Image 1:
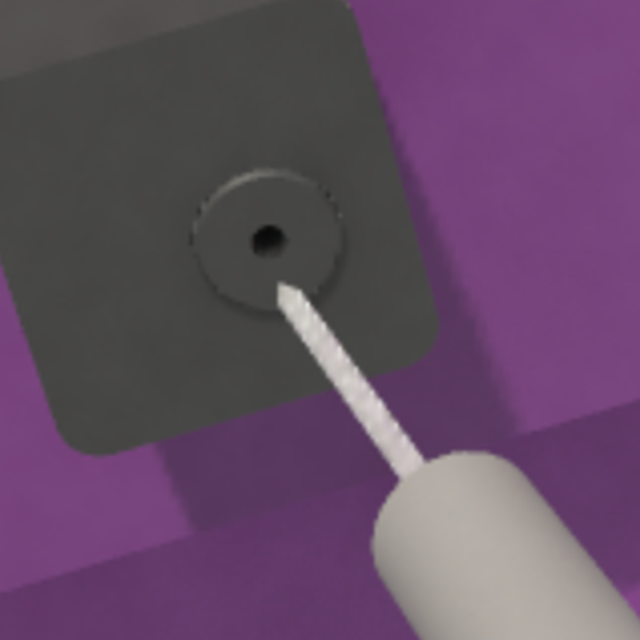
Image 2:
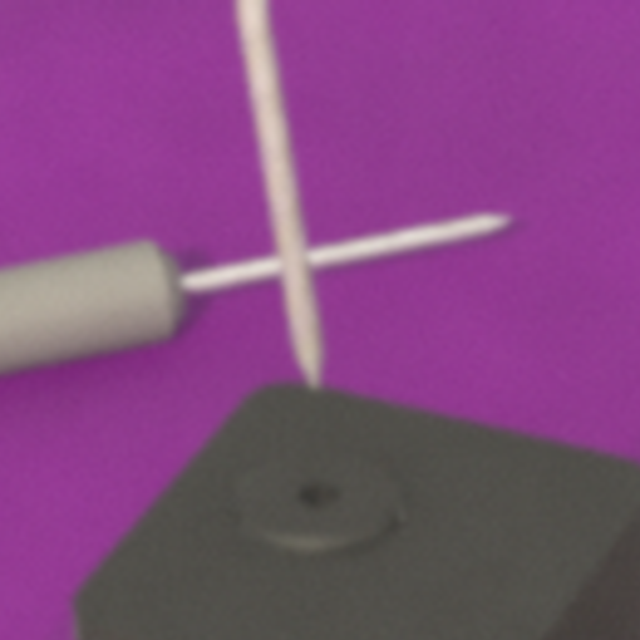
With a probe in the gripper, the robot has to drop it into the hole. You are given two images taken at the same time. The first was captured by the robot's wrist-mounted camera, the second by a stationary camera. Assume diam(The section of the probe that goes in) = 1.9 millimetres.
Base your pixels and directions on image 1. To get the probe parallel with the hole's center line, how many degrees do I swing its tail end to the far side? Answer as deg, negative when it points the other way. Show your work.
Leading end at (280, 285)
30 mm back along its center line: (411, 468)
If it were straight, that would be at (329, 471)
The difference has a component of 21.8 px to the far side
At about 14.42 px/mm, that's 21.8 / 14.42 = 1.5 mm
Its tail end leans asin(1.5 / 30) = 3° that way, so its leading end points to the near side
Answer: -3
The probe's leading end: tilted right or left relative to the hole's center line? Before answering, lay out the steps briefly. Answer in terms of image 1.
Leading end at (280, 285)
30 mm back along its center line: (411, 468)
If it were straight, that would be at (329, 471)
The difference has a component of 79.9 px right
At about 16.22 px/mm, that's 79.9 / 16.22 = 4.9 mm
Its tail end leans asin(4.9 / 30) = 9° that way, so its leading end points left
Answer: left
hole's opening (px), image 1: (269, 242)
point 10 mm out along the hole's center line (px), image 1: (282, 293)
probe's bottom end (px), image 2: (315, 387)
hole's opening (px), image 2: (319, 494)
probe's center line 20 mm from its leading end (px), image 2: (268, 104)
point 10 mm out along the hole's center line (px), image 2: (314, 368)
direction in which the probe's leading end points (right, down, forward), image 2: [0.18, 0.80, 0.58]
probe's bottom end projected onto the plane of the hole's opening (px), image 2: (319, 494)
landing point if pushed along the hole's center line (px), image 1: (269, 242)
